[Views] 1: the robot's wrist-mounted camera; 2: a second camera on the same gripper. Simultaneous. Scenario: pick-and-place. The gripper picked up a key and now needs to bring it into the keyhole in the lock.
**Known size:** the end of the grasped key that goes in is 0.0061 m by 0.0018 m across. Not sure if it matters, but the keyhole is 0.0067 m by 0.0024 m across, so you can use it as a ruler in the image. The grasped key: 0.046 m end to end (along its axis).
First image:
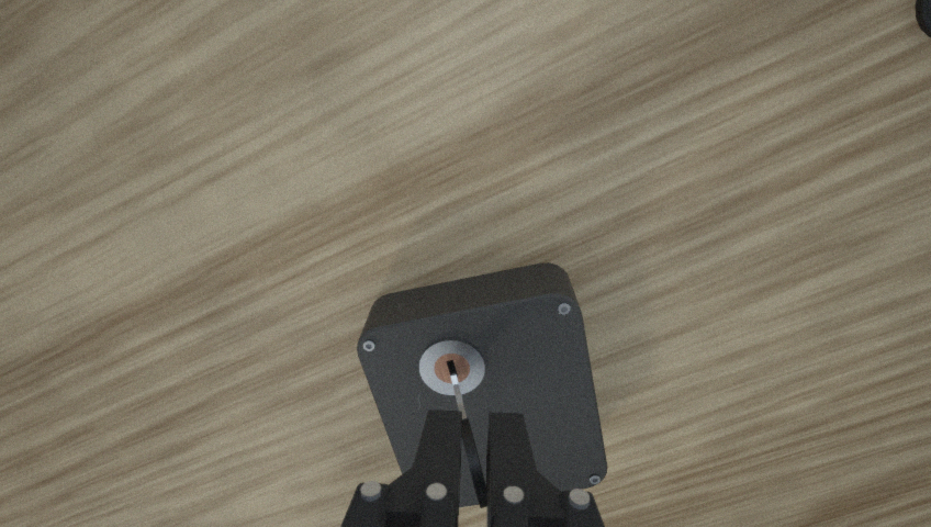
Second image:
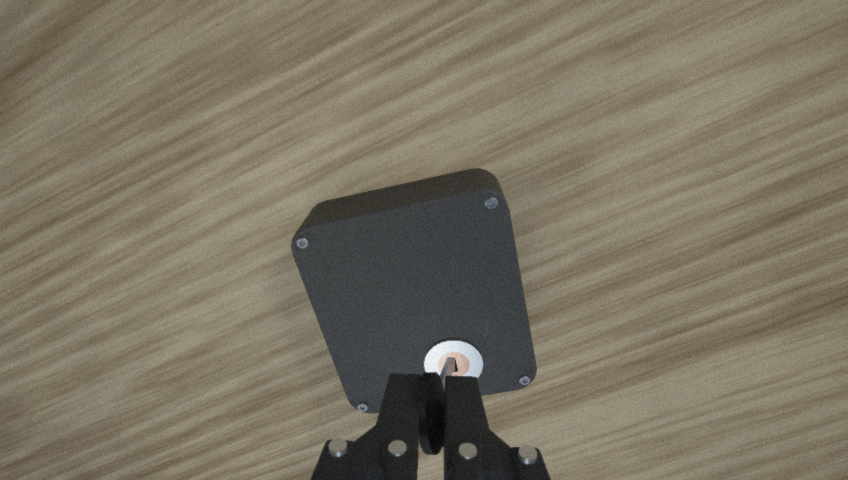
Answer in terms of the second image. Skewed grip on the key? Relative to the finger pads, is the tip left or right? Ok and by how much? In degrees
13 deg right
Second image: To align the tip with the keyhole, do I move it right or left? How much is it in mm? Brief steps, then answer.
Tip at (452, 360), keyhole at (453, 364)
Gap along the axis ≈ 0.5 mm
Pushed straight in, it lands at (452, 360)
Its miss has a component of 1.0 px left
Scale that way ≈ 2.67 px/mm
Offset = 1.0 / 2.67 = 0.4 mm
Answer: 0.4 mm right
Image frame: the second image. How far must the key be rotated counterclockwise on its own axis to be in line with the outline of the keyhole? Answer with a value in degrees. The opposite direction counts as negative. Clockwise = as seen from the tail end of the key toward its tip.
2
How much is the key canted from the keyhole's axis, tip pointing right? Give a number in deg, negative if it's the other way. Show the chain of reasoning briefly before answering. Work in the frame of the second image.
Tip at (452, 360)
30 mm back along its center line: (434, 405)
If it were straight, that would be at (455, 421)
The difference has a component of 19.5 px left
At about 3.17 px/mm, that's 19.5 / 3.17 = 6.2 mm
Its tail end leans asin(6.2 / 30) = 12° that way, so its tip points right
Answer: 12
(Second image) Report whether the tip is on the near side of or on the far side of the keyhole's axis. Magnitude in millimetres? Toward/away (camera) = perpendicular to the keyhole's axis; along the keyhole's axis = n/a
2.3 mm to the near side
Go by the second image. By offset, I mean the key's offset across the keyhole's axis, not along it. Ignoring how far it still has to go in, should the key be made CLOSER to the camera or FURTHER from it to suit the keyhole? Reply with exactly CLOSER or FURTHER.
FURTHER
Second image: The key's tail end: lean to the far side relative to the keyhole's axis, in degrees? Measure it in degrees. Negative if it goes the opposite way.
-11
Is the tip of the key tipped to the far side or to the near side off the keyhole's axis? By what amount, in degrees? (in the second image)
11 deg to the far side
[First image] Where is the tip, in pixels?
(453, 375)
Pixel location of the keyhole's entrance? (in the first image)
(452, 368)
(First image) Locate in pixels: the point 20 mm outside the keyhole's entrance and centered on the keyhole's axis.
(448, 407)
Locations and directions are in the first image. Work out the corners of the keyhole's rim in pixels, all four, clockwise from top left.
(446, 361), (453, 359), (457, 376), (450, 377)
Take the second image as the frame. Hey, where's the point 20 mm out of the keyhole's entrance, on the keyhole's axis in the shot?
(455, 402)
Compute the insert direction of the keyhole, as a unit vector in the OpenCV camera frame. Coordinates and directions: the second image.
[0.03, -0.40, 0.91]
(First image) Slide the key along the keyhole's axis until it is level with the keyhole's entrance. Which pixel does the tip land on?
(453, 374)
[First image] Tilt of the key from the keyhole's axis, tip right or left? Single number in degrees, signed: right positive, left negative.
-13
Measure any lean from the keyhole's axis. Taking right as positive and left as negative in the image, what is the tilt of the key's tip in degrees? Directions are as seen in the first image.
-13°
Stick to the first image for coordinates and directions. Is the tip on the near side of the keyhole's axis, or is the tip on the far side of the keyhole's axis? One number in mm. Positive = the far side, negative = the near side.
2.2
